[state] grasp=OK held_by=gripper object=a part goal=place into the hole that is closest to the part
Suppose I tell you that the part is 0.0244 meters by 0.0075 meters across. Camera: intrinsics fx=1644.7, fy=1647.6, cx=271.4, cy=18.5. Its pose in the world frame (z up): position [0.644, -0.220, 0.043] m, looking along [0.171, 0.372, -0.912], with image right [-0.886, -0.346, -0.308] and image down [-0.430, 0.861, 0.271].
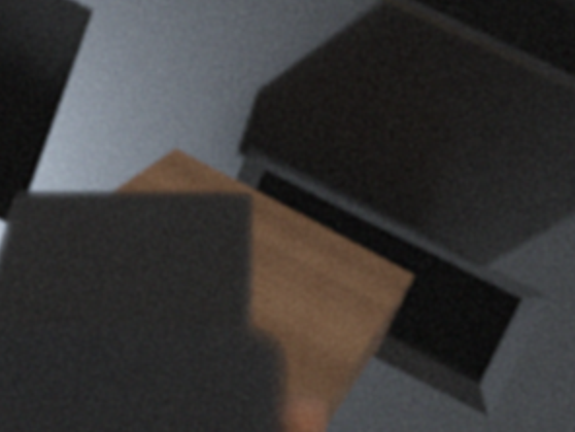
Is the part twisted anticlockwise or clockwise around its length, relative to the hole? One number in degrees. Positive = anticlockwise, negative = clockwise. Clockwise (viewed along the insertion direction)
-1
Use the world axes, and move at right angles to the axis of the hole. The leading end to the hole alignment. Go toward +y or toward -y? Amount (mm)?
2.9 mm +y
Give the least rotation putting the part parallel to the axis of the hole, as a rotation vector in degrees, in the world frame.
[-7, -1, 0]
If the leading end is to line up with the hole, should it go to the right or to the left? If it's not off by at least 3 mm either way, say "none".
Right
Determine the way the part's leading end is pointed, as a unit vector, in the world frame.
[-0.02, 0.12, -0.99]
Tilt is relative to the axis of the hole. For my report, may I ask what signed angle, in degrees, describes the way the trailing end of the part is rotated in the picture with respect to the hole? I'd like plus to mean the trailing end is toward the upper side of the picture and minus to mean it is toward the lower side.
+7°
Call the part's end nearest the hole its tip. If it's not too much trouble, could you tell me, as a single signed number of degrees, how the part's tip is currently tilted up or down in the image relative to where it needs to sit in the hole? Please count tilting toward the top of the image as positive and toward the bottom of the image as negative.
-7°
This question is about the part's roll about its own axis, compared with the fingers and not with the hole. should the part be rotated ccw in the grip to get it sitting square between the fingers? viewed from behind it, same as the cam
yes
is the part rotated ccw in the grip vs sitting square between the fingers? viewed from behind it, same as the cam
no
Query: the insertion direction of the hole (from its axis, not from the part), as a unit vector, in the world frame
[0.00, 0.00, -1.00]
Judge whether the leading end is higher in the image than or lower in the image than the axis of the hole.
Higher
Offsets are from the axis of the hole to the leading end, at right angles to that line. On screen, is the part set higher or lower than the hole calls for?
higher
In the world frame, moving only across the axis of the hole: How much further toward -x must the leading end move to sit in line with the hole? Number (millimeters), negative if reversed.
8.4
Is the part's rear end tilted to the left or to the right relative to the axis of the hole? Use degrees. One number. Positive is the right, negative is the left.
1
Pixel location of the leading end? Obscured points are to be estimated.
(278, 243)
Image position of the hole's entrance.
(368, 281)
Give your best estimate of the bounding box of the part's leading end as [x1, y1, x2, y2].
[158, 156, 404, 332]
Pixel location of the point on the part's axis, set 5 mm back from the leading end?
(262, 260)
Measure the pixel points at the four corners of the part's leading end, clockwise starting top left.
(182, 156), (404, 276), (377, 332), (158, 212)
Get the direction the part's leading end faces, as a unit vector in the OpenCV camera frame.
[0.29, -0.16, 0.94]
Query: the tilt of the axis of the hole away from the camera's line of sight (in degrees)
29
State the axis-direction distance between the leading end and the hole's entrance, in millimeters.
6.7
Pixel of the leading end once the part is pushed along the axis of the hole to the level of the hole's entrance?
(300, 215)
